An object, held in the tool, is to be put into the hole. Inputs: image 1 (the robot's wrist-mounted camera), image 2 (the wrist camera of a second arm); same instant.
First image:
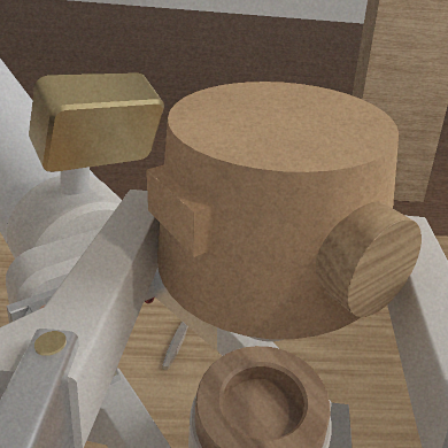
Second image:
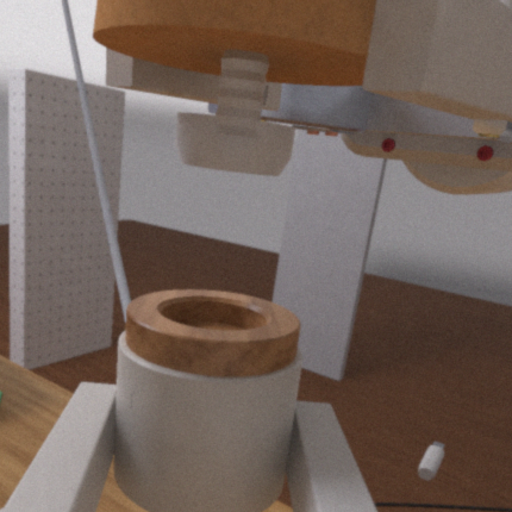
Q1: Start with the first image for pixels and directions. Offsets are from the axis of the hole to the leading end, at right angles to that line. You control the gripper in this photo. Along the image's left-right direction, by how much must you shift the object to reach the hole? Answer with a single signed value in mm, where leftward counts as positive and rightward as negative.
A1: -2 mm

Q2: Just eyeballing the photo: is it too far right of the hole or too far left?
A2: It's too far left.

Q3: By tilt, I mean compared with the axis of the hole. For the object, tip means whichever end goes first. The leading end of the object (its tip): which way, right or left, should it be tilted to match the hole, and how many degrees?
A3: Left, 2°

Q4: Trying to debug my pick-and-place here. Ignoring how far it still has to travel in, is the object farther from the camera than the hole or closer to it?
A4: Farther
